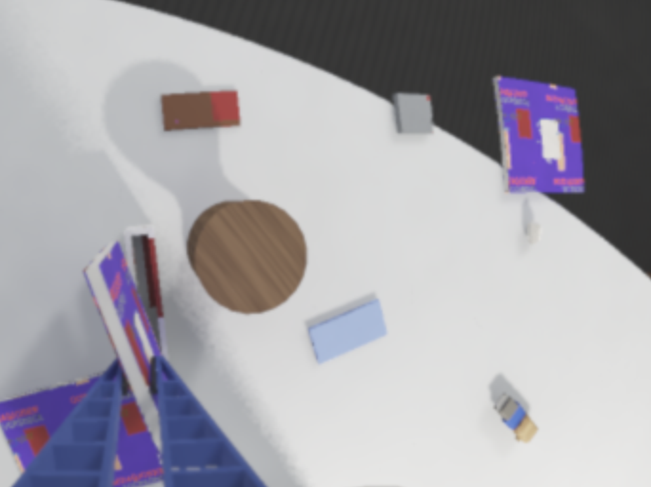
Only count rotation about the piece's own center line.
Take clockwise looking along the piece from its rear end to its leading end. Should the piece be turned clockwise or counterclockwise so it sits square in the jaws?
Clockwise

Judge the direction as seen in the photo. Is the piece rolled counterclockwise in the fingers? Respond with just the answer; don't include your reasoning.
Yes

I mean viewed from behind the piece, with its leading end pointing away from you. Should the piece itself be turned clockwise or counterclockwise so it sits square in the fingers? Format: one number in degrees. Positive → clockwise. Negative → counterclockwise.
+19
